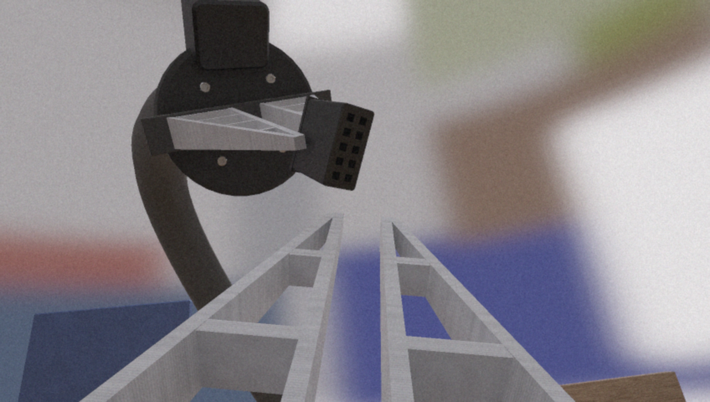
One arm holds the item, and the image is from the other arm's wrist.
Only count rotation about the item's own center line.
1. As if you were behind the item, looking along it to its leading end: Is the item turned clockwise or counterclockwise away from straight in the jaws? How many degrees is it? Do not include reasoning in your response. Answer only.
24° counterclockwise
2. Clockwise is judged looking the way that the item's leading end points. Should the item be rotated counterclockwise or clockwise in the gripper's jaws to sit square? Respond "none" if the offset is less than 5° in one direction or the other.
Clockwise
